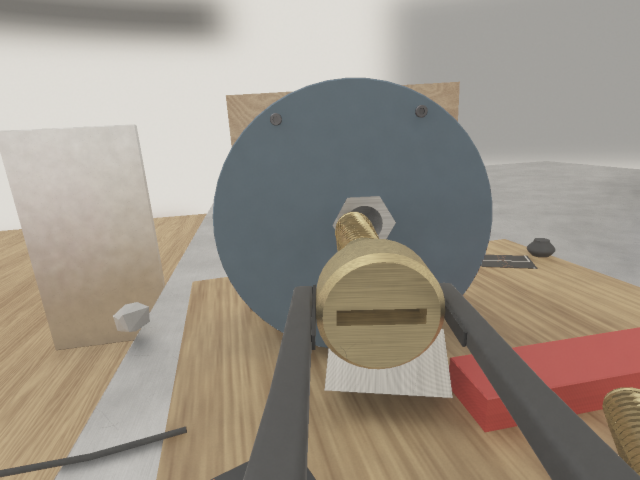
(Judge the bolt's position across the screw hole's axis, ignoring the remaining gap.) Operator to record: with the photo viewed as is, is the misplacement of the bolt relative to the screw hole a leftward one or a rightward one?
Leftward
